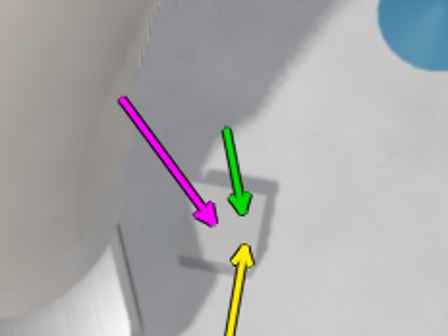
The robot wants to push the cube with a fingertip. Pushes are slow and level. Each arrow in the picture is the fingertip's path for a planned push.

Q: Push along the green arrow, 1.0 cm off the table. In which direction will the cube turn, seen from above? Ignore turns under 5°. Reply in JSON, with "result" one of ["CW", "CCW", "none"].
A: {"result": "CW"}
